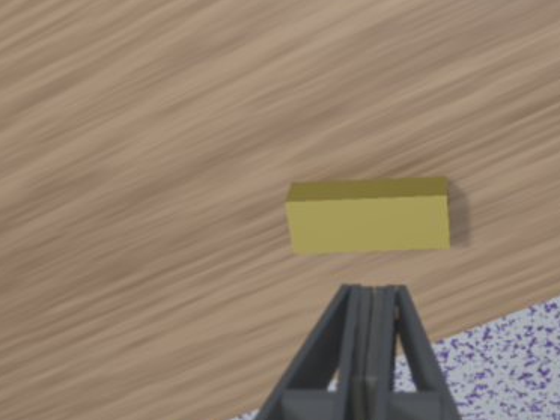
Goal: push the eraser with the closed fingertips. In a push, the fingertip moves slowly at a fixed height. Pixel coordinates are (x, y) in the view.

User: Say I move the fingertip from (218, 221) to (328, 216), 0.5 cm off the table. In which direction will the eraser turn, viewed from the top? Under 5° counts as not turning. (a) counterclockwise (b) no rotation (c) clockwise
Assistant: b
